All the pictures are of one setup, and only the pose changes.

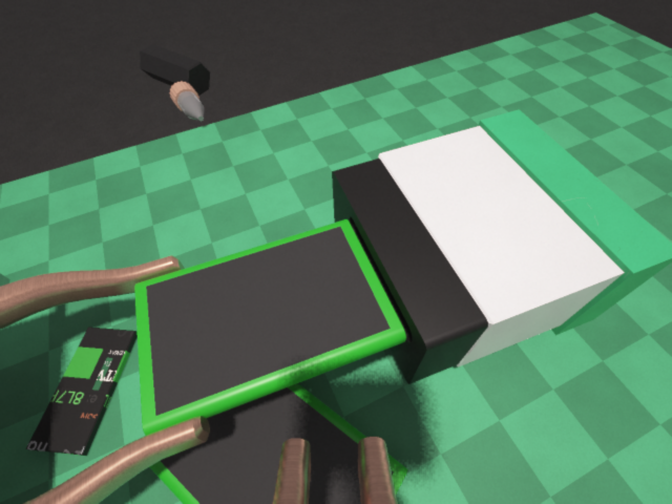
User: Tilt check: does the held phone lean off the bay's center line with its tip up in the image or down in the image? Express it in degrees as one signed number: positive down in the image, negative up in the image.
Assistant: 0

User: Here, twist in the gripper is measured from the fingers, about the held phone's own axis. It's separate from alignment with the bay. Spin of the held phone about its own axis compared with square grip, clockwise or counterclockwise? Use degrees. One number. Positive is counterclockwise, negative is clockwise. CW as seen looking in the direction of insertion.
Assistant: 0

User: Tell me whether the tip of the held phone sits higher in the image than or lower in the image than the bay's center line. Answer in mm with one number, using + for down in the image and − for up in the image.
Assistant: -0.3
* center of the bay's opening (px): (376, 273)
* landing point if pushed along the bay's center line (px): (376, 273)
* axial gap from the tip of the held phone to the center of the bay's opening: 2.1 mm

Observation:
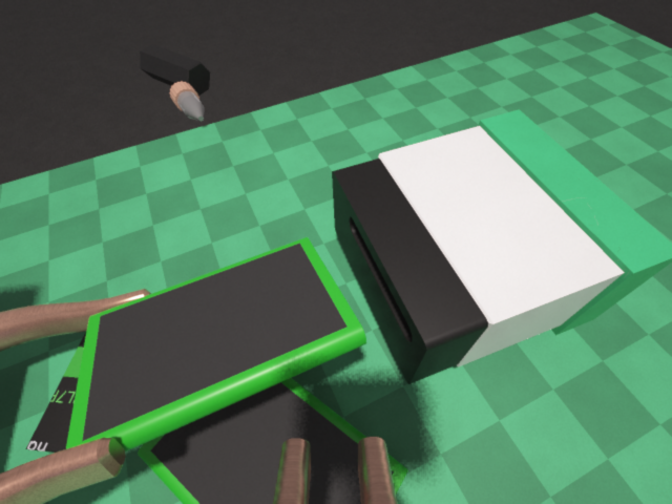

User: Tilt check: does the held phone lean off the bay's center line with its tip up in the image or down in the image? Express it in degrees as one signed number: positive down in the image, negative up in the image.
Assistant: -3

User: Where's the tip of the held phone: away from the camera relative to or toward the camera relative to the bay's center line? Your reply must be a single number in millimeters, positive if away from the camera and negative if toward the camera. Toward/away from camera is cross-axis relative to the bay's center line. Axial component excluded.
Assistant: -4.3

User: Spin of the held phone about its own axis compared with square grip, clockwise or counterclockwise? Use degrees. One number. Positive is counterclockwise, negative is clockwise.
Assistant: -6

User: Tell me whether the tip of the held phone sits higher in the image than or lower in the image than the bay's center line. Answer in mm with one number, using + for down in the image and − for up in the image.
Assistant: -2.5
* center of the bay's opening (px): (376, 273)
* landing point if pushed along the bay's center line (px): (377, 268)
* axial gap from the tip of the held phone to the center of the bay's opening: 21.9 mm

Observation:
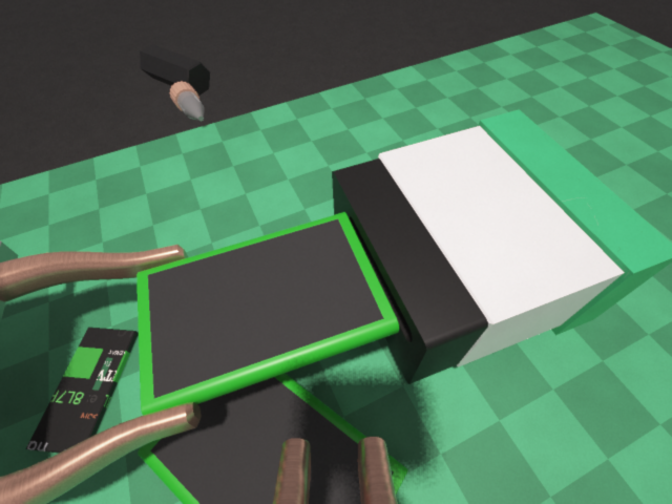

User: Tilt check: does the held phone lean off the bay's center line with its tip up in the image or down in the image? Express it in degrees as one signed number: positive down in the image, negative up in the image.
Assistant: 1

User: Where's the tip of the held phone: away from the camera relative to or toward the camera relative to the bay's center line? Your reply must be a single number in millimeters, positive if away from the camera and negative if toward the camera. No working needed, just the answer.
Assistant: 2.2

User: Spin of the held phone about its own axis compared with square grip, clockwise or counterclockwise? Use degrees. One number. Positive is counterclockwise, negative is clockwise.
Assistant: 0

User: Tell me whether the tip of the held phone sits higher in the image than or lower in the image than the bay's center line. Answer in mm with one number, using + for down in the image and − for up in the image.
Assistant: -4.5
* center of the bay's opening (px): (376, 273)
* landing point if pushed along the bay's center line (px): (372, 265)
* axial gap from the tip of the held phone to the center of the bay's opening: 2.1 mm

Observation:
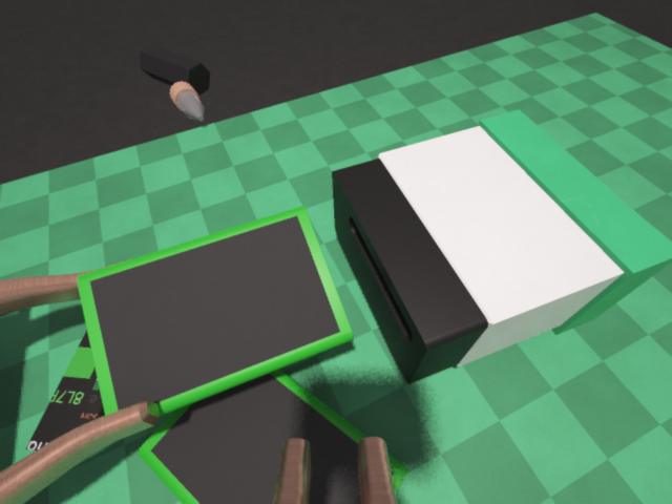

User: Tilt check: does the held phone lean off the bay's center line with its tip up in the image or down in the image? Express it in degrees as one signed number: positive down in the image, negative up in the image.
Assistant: -1

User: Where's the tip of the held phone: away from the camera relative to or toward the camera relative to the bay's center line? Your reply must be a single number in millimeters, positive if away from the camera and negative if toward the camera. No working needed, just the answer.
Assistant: 5.3

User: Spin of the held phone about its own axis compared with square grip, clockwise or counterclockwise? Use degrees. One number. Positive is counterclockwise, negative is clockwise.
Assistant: -20

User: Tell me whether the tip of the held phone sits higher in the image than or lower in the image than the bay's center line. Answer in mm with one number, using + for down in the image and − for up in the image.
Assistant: -9.1
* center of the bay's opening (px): (376, 273)
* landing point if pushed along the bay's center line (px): (368, 256)
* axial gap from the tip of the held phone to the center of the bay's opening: 21.0 mm

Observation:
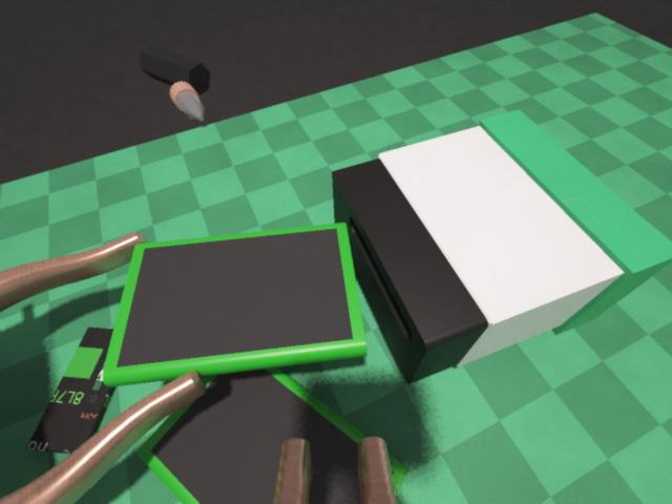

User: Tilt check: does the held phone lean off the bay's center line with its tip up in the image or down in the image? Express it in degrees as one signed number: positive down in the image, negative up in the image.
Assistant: 12

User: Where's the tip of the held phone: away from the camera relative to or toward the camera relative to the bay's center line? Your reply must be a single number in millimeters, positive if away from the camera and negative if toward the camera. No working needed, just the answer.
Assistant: -0.2

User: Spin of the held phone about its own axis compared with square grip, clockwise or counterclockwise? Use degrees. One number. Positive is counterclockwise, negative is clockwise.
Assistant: 0

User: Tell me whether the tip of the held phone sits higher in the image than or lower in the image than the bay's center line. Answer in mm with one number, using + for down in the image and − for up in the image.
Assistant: 0.5
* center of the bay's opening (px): (376, 273)
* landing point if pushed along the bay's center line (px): (377, 274)
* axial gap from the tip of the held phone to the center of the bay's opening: 11.4 mm

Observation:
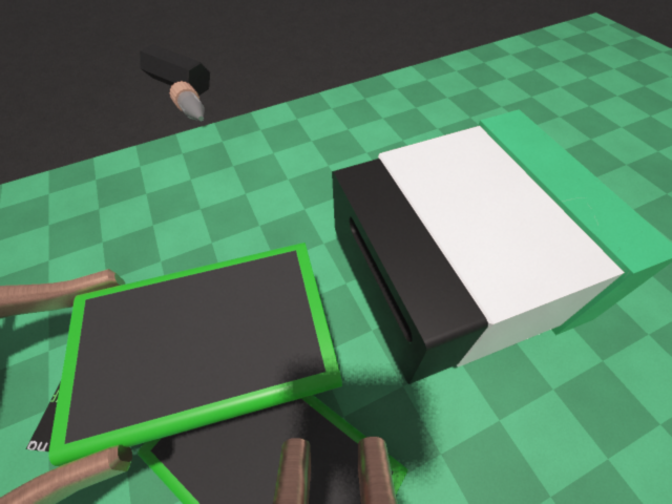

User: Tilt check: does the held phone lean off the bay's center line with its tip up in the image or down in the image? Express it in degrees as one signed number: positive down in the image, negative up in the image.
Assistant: 5

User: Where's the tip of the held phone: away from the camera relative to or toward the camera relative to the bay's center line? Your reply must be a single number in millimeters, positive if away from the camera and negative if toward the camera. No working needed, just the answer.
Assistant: -6.2

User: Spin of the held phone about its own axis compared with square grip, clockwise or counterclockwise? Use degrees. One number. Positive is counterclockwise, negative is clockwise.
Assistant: -1

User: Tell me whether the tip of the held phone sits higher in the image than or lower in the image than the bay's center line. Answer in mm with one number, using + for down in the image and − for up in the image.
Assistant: 5.9
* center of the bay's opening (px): (376, 273)
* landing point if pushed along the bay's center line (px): (384, 284)
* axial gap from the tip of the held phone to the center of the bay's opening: 30.1 mm

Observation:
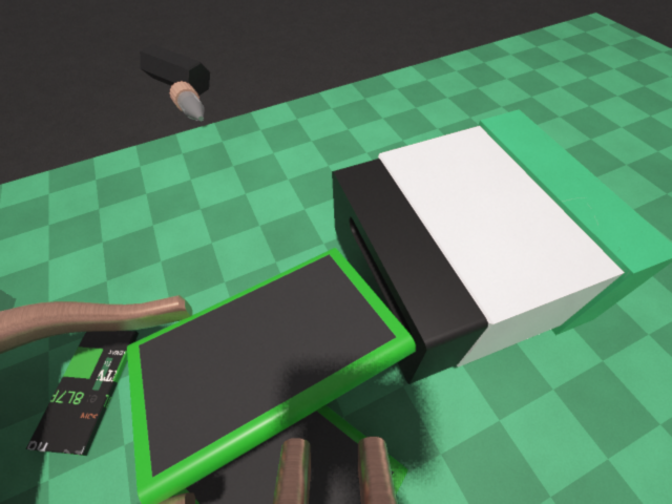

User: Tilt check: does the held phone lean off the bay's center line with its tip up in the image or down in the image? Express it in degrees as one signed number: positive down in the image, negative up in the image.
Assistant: -8

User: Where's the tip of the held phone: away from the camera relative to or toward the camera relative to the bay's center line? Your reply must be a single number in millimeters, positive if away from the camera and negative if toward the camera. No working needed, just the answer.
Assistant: -3.4

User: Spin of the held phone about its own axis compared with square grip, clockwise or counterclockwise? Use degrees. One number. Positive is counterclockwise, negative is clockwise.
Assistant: 14

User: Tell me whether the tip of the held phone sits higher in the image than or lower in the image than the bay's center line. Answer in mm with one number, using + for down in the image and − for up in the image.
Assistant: 7.1
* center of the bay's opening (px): (376, 273)
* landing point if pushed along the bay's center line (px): (384, 287)
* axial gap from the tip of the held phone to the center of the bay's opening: 7.2 mm

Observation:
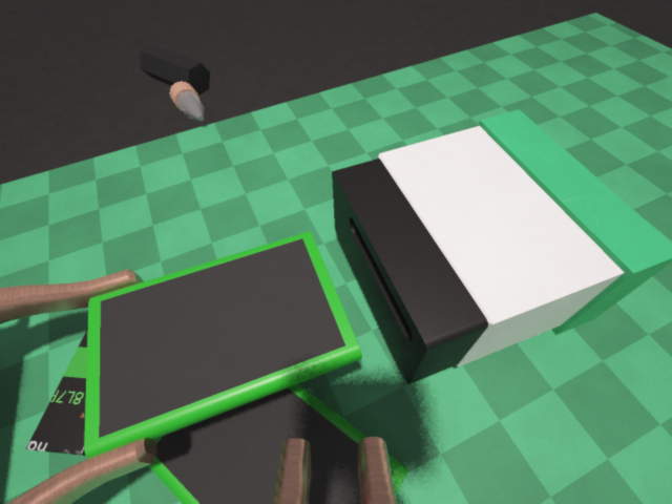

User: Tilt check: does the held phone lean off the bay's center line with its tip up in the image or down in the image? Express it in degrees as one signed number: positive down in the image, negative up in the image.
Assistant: 0

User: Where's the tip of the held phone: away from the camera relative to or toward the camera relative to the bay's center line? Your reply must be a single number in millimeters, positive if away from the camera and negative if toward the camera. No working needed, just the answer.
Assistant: 0.0

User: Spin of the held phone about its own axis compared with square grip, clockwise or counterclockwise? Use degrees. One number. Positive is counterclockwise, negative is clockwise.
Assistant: 0

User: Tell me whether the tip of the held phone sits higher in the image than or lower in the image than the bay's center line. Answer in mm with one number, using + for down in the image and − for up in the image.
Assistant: 0.0
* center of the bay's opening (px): (376, 273)
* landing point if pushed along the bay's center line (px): (376, 273)
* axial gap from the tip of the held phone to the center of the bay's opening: 21.9 mm
